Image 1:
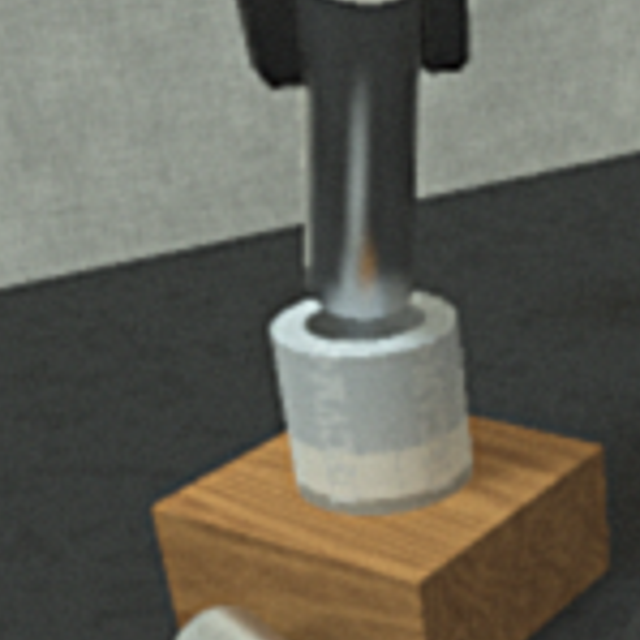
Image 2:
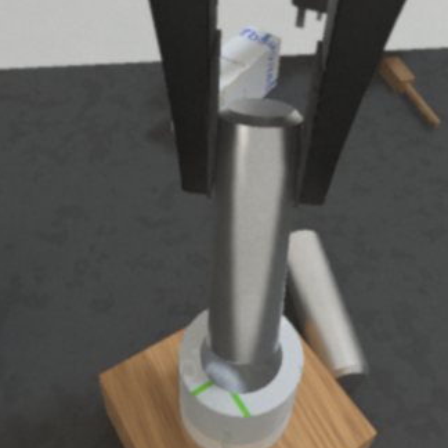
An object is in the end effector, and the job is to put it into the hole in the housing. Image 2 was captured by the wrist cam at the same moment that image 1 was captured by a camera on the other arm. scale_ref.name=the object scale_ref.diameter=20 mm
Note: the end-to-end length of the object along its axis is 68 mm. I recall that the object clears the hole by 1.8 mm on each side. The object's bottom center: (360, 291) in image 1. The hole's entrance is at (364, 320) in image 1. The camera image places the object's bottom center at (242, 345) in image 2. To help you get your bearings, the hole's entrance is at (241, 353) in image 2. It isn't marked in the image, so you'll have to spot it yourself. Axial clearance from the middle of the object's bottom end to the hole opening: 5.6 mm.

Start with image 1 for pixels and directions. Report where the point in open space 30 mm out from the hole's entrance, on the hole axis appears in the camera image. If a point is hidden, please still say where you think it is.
(344, 162)
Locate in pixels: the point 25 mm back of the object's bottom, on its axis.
(360, 183)
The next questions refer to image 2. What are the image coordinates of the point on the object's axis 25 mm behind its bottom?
(248, 266)
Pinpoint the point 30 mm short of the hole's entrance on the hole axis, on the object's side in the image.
(248, 294)
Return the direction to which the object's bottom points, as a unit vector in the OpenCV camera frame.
[-0.08, 0.93, 0.37]
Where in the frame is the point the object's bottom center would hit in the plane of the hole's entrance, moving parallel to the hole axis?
(241, 355)
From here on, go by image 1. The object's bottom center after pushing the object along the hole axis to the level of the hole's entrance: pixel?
(364, 319)
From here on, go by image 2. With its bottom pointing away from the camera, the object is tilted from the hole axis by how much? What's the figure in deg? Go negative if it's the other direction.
-23.2
